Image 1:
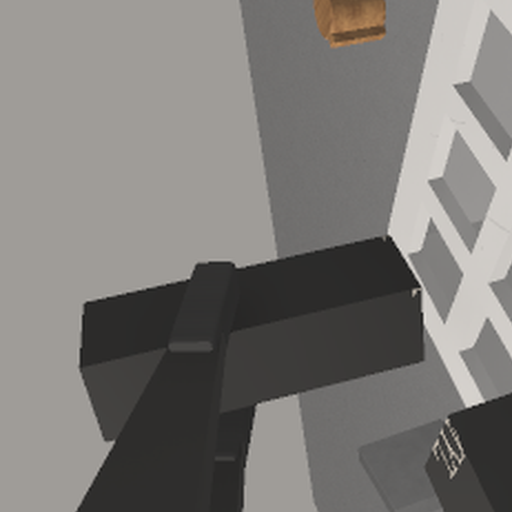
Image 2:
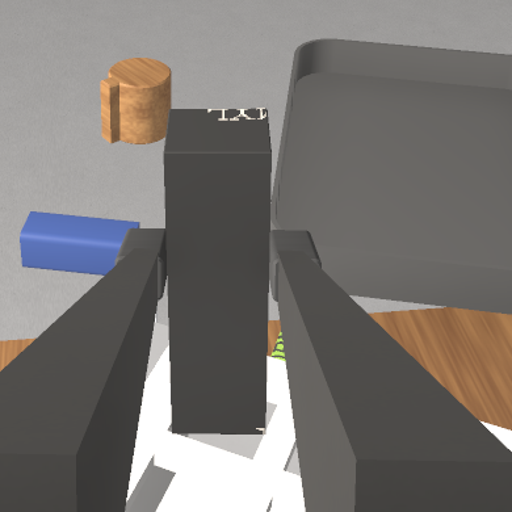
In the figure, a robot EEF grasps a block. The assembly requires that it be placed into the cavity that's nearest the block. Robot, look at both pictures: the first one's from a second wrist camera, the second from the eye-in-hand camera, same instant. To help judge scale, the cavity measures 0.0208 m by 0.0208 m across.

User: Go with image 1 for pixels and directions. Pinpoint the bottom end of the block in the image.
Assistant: (407, 296)
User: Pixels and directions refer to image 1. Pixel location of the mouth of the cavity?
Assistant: (433, 263)
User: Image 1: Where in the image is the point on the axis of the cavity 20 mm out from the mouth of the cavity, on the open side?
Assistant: (351, 286)
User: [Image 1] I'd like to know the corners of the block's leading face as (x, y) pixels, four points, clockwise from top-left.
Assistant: (390, 234), (422, 286), (425, 361), (394, 304)
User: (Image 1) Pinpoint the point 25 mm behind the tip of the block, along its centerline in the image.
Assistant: (296, 322)
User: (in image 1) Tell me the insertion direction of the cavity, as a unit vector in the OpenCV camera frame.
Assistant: [0.94, -0.21, 0.27]
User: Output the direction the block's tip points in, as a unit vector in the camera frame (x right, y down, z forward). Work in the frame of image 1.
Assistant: [0.97, -0.20, 0.16]
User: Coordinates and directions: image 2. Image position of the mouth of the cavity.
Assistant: (225, 412)
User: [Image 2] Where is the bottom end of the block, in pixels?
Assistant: (218, 403)
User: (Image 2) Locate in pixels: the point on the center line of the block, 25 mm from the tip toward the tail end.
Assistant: (218, 310)
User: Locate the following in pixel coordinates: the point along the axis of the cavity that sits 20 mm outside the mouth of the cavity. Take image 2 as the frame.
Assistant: (229, 349)
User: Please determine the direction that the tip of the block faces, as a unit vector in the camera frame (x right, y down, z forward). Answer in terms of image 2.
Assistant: [0.01, 0.91, 0.42]
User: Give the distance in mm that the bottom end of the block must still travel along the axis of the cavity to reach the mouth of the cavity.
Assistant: 9 mm
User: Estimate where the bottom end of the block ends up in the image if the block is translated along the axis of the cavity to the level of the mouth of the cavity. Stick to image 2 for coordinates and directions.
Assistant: (217, 432)
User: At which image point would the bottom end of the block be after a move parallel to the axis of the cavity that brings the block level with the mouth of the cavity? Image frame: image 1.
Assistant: (445, 285)
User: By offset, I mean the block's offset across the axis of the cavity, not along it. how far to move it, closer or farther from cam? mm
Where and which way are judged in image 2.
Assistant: farther, 6 mm
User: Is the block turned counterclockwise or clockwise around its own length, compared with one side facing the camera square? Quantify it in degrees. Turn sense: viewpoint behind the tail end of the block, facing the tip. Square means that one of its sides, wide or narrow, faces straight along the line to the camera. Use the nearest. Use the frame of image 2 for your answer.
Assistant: 0.4 degrees clockwise
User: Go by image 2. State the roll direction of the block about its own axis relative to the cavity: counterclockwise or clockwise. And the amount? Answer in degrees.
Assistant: 21.0 degrees counterclockwise
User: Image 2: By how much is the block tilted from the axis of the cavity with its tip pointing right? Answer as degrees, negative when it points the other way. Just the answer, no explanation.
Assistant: 2.4
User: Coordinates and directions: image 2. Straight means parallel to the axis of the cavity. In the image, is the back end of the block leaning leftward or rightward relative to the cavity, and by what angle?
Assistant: Leftward, 2.4°
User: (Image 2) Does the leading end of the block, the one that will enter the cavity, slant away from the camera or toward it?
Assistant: toward
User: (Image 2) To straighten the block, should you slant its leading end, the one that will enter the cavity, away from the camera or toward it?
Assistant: away
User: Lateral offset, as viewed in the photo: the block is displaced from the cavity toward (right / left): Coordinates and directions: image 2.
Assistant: Left
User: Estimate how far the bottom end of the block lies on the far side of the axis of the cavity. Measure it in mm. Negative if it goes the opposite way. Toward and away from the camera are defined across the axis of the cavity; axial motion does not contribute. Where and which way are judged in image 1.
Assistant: -3
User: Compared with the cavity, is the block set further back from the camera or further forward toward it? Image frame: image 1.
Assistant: Further forward
